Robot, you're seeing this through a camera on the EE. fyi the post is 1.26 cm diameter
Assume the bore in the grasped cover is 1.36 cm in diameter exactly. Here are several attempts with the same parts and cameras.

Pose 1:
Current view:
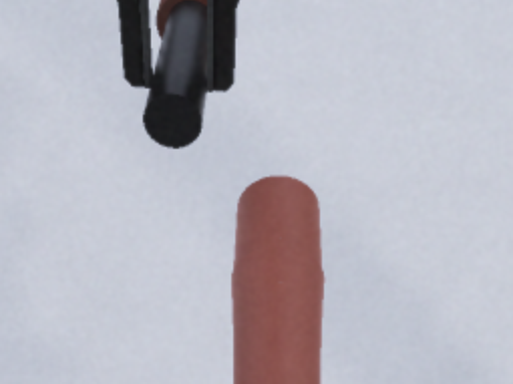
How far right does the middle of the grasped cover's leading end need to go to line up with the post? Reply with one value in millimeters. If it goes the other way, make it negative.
-24.1
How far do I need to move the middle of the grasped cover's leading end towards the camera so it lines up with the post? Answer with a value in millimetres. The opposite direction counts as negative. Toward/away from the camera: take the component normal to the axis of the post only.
+11.7
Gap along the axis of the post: 10.8 mm

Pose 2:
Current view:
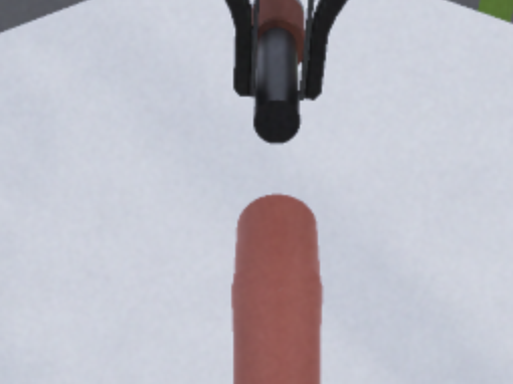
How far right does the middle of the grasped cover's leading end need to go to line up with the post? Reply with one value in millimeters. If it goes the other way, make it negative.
0.0
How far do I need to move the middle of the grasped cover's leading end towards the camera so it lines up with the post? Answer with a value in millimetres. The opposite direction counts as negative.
0.0
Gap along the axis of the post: 48.6 mm

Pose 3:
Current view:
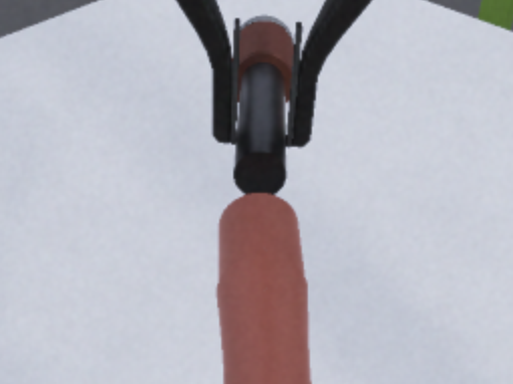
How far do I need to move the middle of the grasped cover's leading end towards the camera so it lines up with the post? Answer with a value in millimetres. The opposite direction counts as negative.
+1.5
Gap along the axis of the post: 18.8 mm

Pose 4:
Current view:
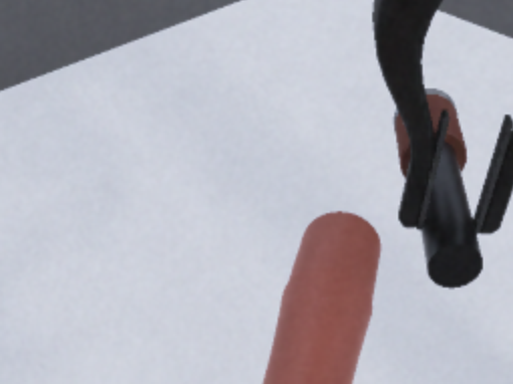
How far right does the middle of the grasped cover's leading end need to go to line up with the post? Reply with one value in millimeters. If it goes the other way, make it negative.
+24.5
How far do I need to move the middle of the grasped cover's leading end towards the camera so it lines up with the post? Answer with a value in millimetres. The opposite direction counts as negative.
-13.2
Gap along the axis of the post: 4.1 mm

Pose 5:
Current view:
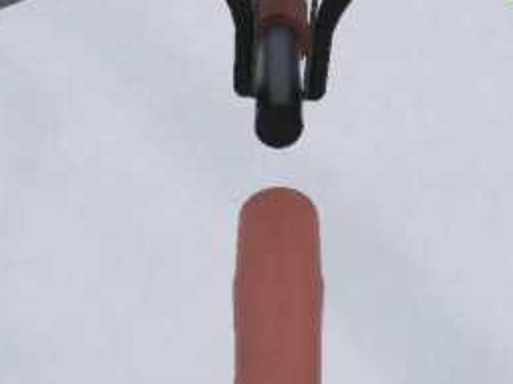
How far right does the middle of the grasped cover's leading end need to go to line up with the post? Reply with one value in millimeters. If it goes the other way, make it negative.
0.0
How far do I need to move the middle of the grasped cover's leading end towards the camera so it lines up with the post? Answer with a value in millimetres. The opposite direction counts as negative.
+0.1
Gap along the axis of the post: 40.0 mm

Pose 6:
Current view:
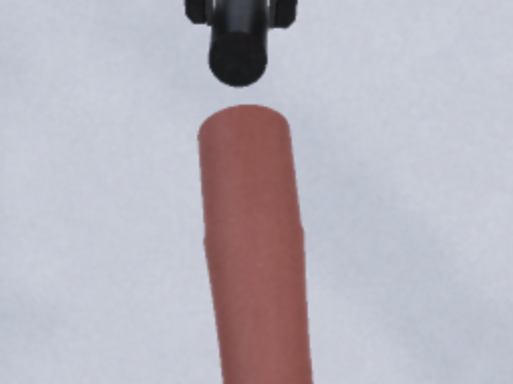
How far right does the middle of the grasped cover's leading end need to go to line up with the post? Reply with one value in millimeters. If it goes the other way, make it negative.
-2.0
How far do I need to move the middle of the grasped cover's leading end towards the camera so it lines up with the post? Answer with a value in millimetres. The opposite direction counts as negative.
0.0
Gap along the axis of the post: 26.1 mm

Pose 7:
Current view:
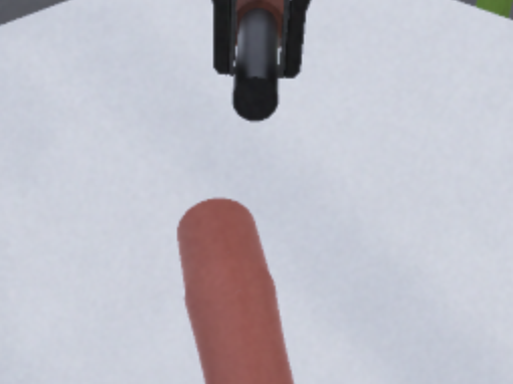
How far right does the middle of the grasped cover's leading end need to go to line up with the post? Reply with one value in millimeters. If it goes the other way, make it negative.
+7.1
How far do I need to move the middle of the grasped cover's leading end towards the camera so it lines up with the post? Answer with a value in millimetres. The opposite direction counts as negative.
+4.9
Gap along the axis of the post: 55.0 mm

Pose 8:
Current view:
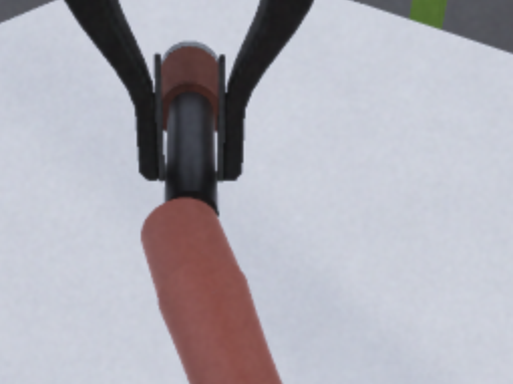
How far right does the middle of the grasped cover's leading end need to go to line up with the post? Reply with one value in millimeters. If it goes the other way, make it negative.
+2.3
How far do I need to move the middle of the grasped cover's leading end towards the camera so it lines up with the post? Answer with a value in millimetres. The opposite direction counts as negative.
-0.7
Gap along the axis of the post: 7.9 mm
